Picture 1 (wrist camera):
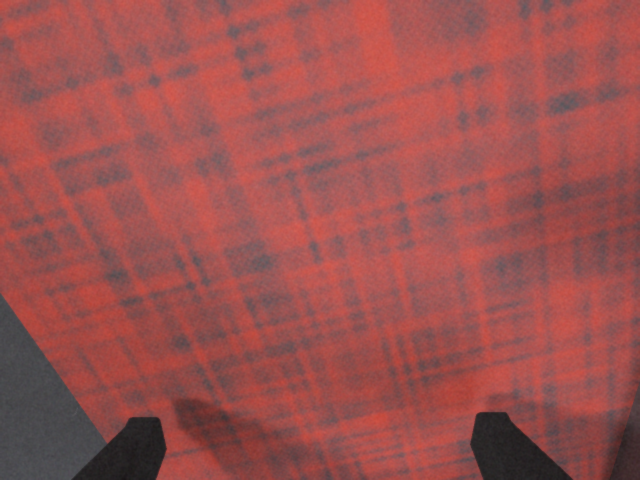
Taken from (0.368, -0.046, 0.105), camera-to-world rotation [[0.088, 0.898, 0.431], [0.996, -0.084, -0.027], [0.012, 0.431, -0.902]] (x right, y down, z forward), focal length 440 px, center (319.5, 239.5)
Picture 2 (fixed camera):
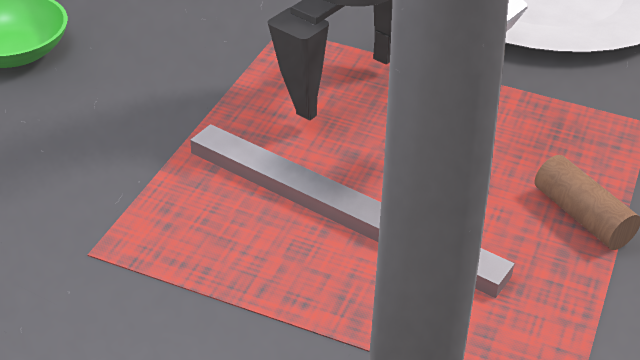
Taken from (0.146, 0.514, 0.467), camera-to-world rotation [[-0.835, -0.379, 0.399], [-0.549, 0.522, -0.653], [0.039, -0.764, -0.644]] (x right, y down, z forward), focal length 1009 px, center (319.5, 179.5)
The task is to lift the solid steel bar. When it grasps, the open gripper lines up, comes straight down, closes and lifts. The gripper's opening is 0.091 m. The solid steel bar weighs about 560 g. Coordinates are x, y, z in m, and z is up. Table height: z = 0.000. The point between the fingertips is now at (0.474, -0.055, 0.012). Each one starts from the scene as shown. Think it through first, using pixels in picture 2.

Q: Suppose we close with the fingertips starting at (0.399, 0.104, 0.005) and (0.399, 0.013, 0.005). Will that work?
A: Open fingertips: (313, 246) and (382, 174)
Their height above the table: 0.005 m
Way in: clear.
The fingers overlap it by 0.008 m from their tips.
Width at the pads: 0.023 m
Once gripped, the pads press on it head-on.
Weight: about 560 g
Center of mass: (342, 204), 0.006 m horizontally from the middle of where it's gripped
The pads can hold that.
Answer: Yes.

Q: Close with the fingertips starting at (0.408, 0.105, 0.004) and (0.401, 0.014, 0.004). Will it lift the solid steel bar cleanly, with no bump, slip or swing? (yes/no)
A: Open fingertips: (301, 241) and (380, 174)
Their height above the table: 0.004 m
Way in: clear.
The fingers overlap it by 0.008 m from their tips.
Width at the pads: 0.023 m
Once gripped, the pads press on it about 5° from head-on.
Weight: about 560 g
Center of mass: (342, 204), 0.001 m horizontally from the middle of where it's gripped
The pads can hold that.
Answer: yes

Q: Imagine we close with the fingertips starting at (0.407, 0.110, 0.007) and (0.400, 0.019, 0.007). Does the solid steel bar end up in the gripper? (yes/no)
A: Open fingertips: (298, 242) and (378, 175)
Their height above the table: 0.007 m
Way in: clear.
The fingers overlap it by 0.005 m from their tips.
Width at the pads: 0.023 m
Once gripped, the pads press on it head-on.
Weight: about 560 g
Center of mass: (342, 204), 0.002 m horizontally from the middle of where it's gripped
The pads can hold that.
Answer: yes

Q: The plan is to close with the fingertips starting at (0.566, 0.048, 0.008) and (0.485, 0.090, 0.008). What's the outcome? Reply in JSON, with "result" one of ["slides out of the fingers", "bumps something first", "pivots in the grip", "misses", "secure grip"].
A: Open fingertips: (172, 112) and (222, 181)
Their height above the table: 0.008 m
Way in: clear.
The fingers overlap it by 0.005 m from their tips.
They meet a corner or a slope.
That's too steep for friction to hold.
Answer: {"result": "slides out of the fingers"}

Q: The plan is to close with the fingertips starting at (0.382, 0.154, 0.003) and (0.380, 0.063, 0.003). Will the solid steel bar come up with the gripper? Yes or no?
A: Open fingertips: (291, 304) and (369, 225)
Their height above the table: 0.003 m
Way in: a finger hits the solid steel bar at (368, 205).
Answer: No

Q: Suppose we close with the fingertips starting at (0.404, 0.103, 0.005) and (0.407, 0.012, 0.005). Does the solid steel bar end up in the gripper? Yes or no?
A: Open fingertips: (308, 241) and (374, 168)
Their height above the table: 0.005 m
Way in: clear.
The fingers overlap it by 0.007 m from their tips.
Width at the pads: 0.023 m
Once gripped, the pads press on it head-on.
Weight: about 560 g
Center of mass: (342, 204), 0.000 m horizontally from the middle of where it's gripped
The pads can hold that.
Answer: Yes

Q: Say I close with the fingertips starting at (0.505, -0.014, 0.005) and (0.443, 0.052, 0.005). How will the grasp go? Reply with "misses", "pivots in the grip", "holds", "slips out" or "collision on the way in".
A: Open fingertips: (284, 105) and (302, 179)
Their height above the table: 0.005 m
Way in: a finger hits the solid steel bar at (314, 177).
Answer: collision on the way in

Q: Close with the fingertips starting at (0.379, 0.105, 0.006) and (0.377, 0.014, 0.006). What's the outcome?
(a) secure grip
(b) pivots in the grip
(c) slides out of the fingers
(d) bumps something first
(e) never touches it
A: Open fingertips: (338, 257) and (409, 185)
Their height above the table: 0.006 m
Way in: clear.
The fingers overlap it by 0.006 m from their tips.
Width at the pads: 0.023 m
Once gripped, the pads press on it head-on.
Weight: about 560 g
Center of mass: (342, 204), 0.027 m horizontally from the middle of where it's gripped
The pads can hold that.
Answer: a
